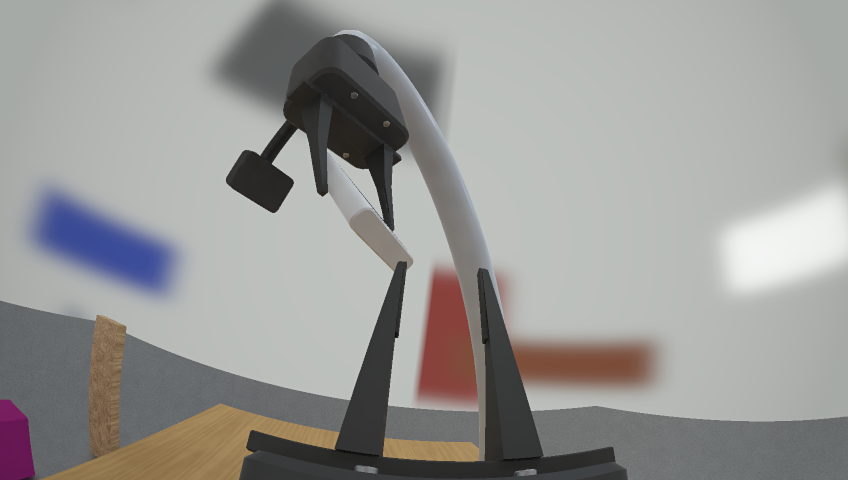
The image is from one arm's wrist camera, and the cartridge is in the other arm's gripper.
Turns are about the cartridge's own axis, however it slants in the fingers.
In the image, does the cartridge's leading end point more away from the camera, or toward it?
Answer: Toward
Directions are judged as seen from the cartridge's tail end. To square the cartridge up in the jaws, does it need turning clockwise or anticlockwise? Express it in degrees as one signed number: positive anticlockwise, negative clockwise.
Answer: -14.8
